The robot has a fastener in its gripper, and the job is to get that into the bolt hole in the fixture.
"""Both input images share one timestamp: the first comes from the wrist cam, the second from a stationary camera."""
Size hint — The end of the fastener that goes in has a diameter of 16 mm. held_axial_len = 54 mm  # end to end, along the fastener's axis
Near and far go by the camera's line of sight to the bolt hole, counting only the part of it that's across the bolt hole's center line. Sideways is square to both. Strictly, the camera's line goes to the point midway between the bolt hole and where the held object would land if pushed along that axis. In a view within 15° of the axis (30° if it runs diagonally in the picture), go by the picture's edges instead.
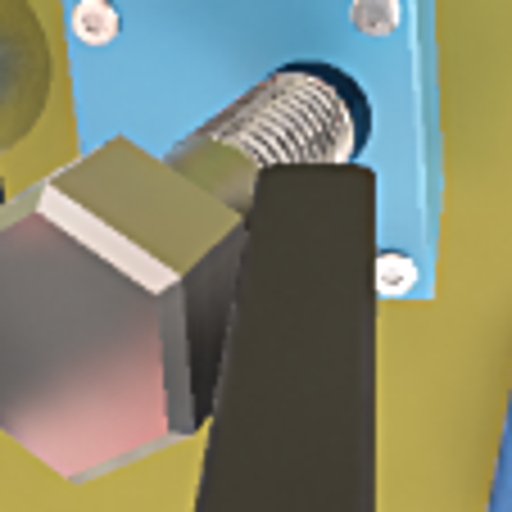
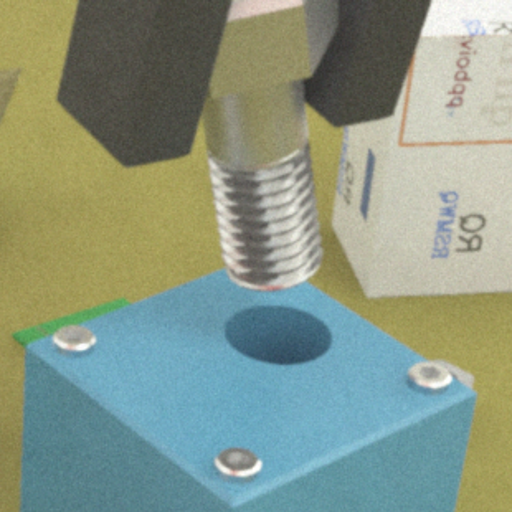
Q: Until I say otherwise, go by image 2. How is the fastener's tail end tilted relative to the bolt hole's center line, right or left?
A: left

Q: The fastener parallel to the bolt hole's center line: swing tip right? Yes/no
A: no

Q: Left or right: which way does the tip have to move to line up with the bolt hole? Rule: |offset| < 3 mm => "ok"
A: ok

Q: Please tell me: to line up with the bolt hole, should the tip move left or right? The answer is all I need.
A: right

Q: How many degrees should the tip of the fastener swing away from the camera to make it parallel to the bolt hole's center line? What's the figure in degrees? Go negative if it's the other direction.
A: -8

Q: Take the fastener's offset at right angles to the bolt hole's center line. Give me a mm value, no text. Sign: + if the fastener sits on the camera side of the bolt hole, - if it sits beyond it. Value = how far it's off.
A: -2.8
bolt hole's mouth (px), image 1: [311, 118]
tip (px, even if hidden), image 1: [299, 127]
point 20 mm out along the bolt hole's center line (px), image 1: [285, 180]
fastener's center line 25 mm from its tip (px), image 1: [210, 206]
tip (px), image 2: [273, 263]
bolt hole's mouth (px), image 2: [278, 334]
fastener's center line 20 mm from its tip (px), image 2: [259, 161]
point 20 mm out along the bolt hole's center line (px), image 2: [290, 227]
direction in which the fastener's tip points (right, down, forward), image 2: [0.17, 0.74, 0.65]
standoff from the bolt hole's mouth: 11.5 mm
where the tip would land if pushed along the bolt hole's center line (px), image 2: [266, 323]
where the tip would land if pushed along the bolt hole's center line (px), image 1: [313, 95]

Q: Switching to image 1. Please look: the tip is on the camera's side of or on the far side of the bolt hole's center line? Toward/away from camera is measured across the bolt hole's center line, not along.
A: camera's side

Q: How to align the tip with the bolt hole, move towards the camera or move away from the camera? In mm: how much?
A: 3.3 mm away
